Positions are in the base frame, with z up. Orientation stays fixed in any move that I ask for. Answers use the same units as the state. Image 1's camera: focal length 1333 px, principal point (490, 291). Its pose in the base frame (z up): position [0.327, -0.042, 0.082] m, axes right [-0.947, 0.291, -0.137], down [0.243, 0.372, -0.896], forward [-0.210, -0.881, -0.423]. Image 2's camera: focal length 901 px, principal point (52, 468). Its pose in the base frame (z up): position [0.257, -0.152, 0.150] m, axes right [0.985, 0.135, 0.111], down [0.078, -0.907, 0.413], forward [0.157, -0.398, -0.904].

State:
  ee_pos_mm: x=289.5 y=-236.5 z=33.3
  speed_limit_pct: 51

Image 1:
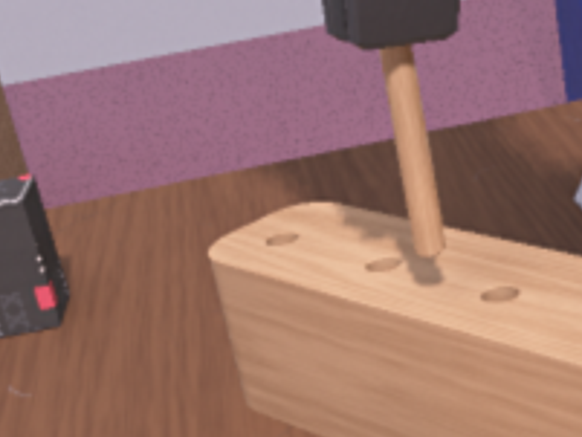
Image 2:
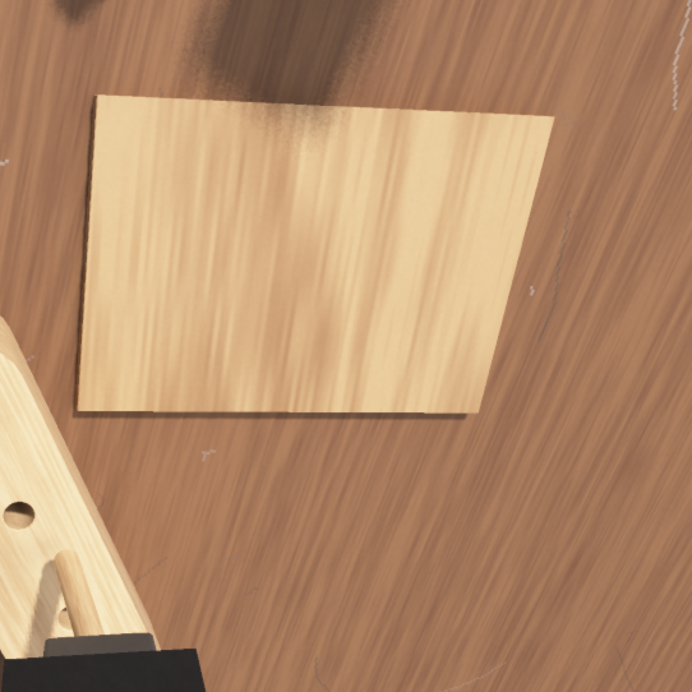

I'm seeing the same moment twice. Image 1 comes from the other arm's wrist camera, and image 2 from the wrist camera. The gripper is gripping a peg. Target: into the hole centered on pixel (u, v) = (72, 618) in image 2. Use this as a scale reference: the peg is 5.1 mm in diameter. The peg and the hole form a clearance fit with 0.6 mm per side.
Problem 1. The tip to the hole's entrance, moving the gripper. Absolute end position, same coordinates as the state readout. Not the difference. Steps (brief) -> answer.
Now at x=289.5 y=-236.5 z=33.3
Move by x=5.2 y=-18.9 z=-8.4
x: 289.5 + 5.2 = 294.7
y: -236.5 - 18.9 = -255.4
z: 33.3 - 8.4 = 24.9
Final answer: x=294.7 y=-255.4 z=24.9
